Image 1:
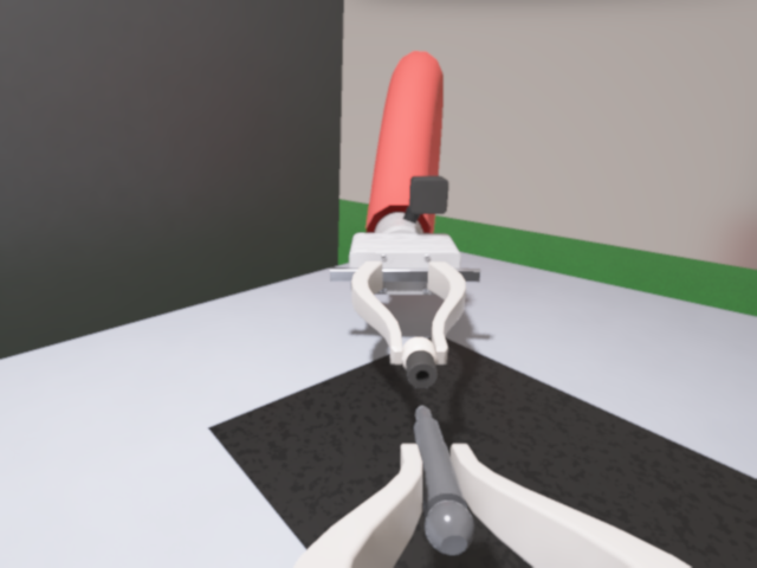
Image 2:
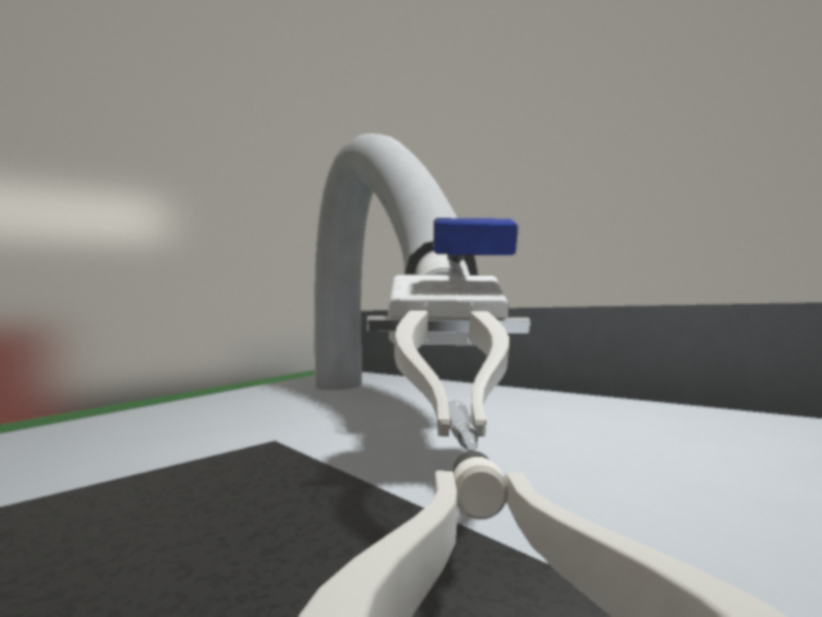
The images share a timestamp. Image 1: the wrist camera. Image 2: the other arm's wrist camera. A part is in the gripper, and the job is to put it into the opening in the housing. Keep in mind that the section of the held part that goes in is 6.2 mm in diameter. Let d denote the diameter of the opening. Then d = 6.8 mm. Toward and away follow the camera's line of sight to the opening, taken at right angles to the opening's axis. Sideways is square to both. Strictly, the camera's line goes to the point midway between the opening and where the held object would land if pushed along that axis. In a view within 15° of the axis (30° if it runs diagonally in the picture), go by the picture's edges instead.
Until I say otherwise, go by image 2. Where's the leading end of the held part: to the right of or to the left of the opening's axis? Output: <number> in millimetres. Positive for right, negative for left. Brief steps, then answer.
Tip at (472,446), opening at (472,469)
Gap along the axis ≈ 26.8 mm
Pushed straight in, it lands at (480,466)
Its miss has a component of 8.8 px right
Scale that way ≈ 2.7 px/mm
Offset = 8.8 / 2.7 = 3.3 mm
So: 3.3
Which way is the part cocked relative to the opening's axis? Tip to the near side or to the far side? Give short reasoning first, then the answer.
Tip at (472,446)
50 mm back along its center line: (457,417)
If it were straight, that would be at (461,420)
The difference has a component of 5.0 px to the near side
At about 1.88 px/mm, that's 5.0 / 1.88 = 2.7 mm
Its tail end leans asin(2.7 / 50) = 3° that way, so its tip points to the far side
So: far side
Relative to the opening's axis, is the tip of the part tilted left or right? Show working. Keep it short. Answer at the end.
Tip at (472,446)
50 mm back along its center line: (457,417)
If it were straight, that would be at (461,420)
The difference has a component of 2.5 px left
At about 1.87 px/mm, that's 2.5 / 1.87 = 1.3 mm
Its tail end leans asin(1.3 / 50) = 1° that way, so its tip points right
So: right
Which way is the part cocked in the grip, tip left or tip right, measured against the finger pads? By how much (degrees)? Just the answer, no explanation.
3° right
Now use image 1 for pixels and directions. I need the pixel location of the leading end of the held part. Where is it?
(421,409)
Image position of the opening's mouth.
(422,376)
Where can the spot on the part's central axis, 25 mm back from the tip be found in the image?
(431,450)
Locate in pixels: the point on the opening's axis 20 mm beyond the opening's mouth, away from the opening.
(427,402)
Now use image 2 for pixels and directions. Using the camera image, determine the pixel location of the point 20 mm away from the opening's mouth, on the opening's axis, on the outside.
(466,454)
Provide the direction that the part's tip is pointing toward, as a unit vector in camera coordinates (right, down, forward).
[0.03, 0.02, -1.00]
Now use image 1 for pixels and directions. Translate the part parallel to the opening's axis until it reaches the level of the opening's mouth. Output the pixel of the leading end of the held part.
(416,373)
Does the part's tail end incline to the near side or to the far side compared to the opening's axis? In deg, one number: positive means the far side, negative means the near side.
-2
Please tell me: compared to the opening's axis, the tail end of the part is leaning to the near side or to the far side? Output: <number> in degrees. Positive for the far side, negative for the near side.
-2
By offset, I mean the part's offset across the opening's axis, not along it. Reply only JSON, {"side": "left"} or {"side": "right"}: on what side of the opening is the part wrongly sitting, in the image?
{"side": "left"}
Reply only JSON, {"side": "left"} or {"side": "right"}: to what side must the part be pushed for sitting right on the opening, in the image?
{"side": "right"}
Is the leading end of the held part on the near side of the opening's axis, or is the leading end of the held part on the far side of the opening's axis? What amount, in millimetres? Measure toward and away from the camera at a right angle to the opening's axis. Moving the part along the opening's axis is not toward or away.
1.9 mm to the near side
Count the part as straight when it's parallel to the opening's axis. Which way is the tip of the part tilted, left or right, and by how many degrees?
Left, 3 degrees
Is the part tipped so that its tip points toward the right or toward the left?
Its tip points toward the left.
